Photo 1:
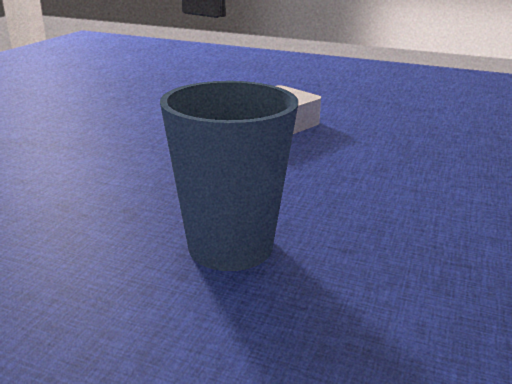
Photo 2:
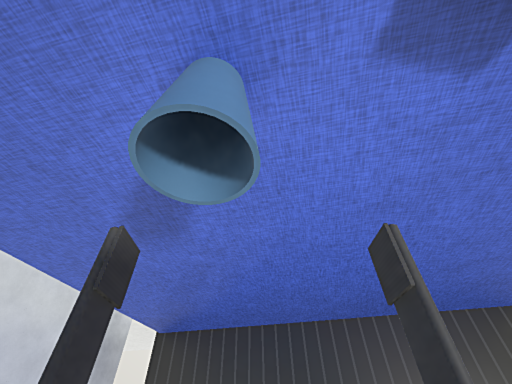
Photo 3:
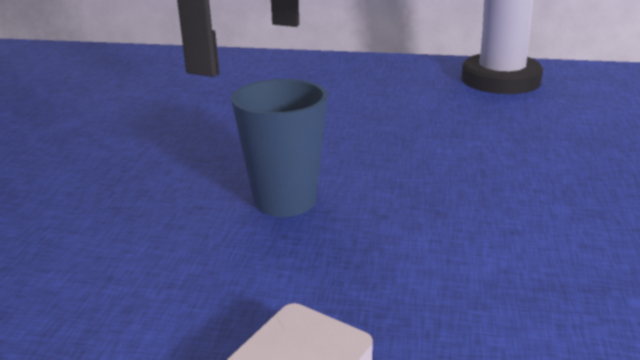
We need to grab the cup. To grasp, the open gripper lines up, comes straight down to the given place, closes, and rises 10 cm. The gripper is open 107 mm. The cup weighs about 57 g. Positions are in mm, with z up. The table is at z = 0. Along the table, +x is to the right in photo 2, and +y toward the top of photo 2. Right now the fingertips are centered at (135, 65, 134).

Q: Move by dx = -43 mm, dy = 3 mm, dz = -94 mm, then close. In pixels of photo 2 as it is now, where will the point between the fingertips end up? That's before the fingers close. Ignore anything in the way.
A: (190, 118)

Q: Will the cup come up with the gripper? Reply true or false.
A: true
